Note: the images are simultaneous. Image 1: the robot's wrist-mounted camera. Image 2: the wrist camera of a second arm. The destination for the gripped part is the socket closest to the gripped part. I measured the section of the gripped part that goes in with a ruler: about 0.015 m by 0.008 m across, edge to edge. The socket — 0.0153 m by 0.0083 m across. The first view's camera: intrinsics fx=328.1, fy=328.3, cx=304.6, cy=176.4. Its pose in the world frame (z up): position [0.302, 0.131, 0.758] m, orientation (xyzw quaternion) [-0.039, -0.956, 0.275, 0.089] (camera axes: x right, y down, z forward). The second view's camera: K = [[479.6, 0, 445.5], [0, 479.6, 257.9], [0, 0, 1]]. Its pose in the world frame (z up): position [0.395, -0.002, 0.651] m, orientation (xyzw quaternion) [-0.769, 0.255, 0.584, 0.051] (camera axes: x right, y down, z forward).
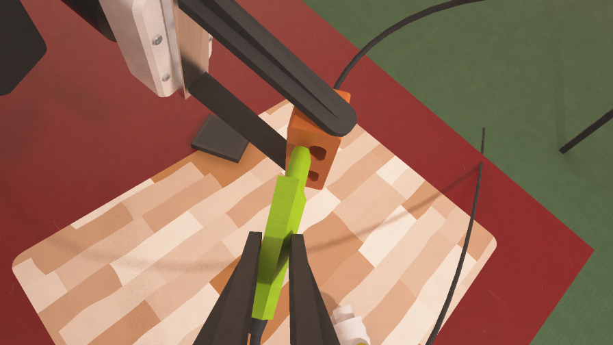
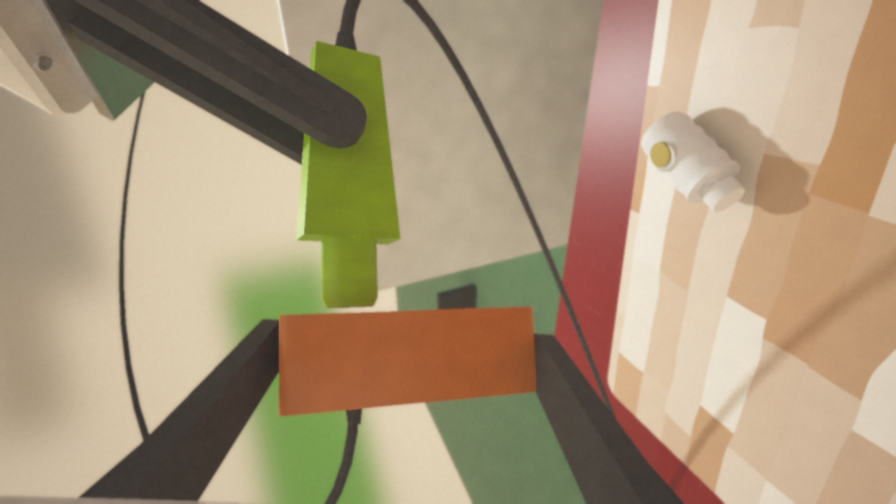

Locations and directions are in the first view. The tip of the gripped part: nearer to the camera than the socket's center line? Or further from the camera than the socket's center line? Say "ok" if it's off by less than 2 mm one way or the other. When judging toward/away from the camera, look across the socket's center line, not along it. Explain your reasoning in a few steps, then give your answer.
The first view: tip at (302, 152), socket at (316, 153)
The second view: tip at (350, 307), socket at (352, 314)
Let g be the gap along the axis, d the offset away from the first view's camera, and s the offset to the right in the first view
s ≈ -6.4 mm
In the first view it looks 1.0 mm out along the axis: 0.9 g + 0.43 d + 0.01 s = 1.0
In the second view it looks -0.4 mm across the axis (right is positive): 0.99 d - 0.11 s = -0.4
Solving: g = 1.7 mm, d = -1.1 mm
Answer: ok

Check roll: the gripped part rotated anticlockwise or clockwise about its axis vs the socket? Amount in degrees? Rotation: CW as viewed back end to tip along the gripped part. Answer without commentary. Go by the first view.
anticlockwise, 11°

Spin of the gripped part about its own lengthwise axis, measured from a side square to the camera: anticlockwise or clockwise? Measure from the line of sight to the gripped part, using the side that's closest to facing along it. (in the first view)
anticlockwise

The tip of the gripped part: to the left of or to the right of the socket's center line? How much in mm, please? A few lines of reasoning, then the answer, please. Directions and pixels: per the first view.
Tip at (302, 152), socket at (316, 153)
Gap along the axis ≈ 1.8 mm
Pushed straight in, it lands at (303, 149)
Its miss has a component of 13.8 px to the left
Scale that way ≈ 2.16 px/mm
Offset = 13.8 / 2.16 = 6.4 mm
Answer: left, 6.4 mm

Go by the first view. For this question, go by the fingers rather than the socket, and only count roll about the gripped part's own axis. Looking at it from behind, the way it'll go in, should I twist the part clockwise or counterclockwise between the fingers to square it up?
clockwise

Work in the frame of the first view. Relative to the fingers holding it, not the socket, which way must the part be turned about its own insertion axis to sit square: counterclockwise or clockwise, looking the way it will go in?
Clockwise

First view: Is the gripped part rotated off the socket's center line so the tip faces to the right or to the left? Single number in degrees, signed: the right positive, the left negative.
0
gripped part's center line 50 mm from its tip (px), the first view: (274, 261)
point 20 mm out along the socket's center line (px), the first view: (307, 193)
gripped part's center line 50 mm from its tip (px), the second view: (347, 126)
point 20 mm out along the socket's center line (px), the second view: (351, 243)
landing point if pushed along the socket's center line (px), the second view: (350, 313)

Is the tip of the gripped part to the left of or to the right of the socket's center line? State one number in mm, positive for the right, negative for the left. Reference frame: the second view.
-0.5
